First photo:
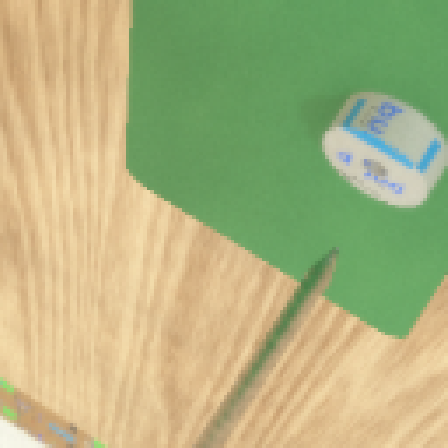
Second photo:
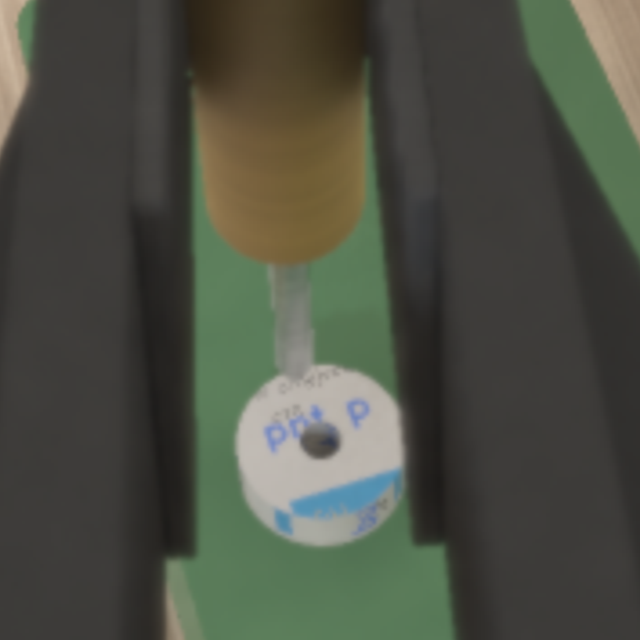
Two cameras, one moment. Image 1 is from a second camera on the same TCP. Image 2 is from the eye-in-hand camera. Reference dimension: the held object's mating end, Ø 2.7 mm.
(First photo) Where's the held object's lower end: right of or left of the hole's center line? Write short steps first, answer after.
Tip at (338, 247), hole at (374, 167)
Gap along the axis ≈ 9.4 mm
Pushed straight in, it lands at (385, 176)
Its miss has a component of 13.5 px right
Scale that way ≈ 9.31 px/mm
Offset = 13.5 / 9.31 = 1.5 mm
=> Right
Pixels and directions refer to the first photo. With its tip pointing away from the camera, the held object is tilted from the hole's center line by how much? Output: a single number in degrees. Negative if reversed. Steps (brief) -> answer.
If it were straight, the held object would be seen about 67° from end-on
It's seen about 61° from end-on
Its back end leans 67 - 61 = 6° closer to the camera, so its tip points farther from the camera
=> 6
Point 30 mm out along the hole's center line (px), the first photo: (224, 396)
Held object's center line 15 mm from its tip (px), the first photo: (266, 356)
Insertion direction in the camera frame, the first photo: [0.55, -0.83, 0.11]
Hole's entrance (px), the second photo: (321, 440)
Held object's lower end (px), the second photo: (295, 381)
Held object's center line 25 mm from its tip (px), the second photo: (287, 235)
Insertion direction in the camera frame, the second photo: [0.06, 0.61, 0.79]
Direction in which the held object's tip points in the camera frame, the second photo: [0.03, 0.52, 0.86]
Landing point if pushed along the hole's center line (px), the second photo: (301, 440)
